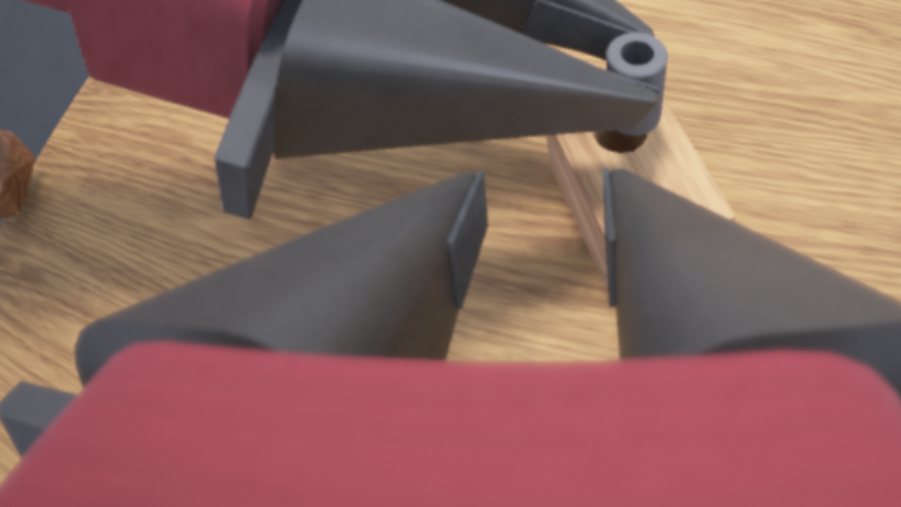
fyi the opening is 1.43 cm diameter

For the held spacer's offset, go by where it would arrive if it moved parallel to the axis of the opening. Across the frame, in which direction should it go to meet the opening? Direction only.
left
